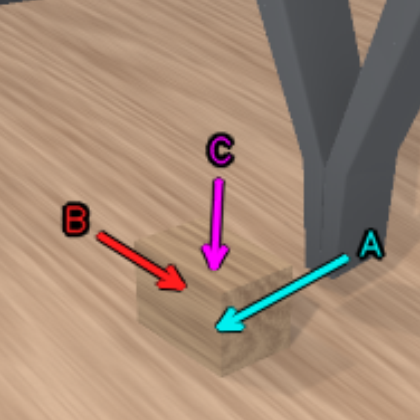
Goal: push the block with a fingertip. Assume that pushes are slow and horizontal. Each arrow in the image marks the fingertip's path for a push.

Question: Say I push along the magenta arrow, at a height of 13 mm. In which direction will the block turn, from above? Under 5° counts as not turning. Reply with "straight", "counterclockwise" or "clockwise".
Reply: counterclockwise
